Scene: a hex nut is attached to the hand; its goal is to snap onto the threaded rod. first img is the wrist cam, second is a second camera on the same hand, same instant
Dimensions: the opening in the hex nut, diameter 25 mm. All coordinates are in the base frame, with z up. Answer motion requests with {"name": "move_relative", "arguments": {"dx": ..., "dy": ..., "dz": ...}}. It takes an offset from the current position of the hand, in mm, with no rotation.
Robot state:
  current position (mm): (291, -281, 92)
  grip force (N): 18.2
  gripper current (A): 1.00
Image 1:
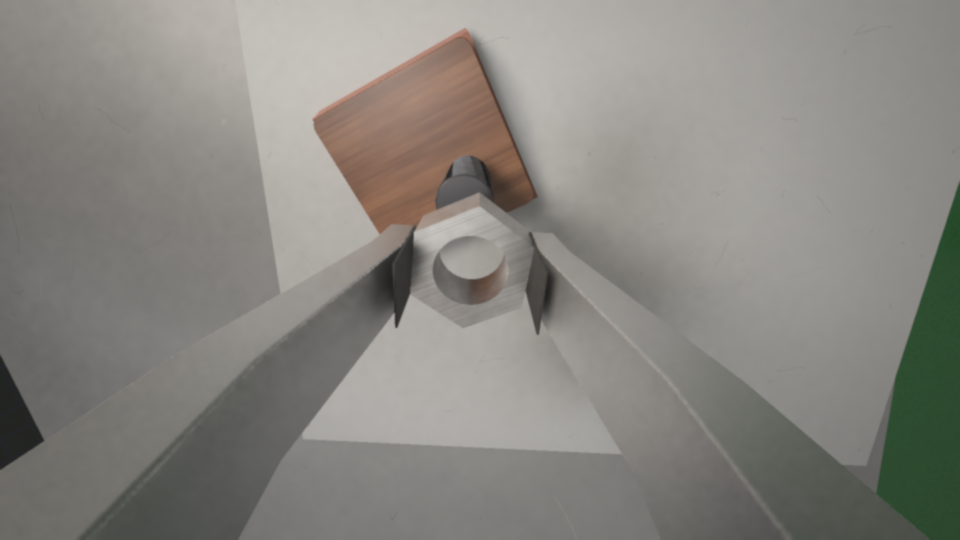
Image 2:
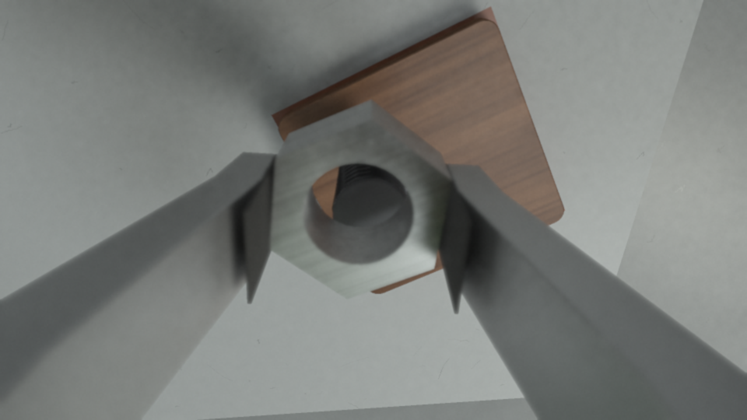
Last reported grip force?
18.2 N

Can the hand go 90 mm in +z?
{"name": "move_relative", "arguments": {"dx": 0, "dy": 0, "dz": 90}}
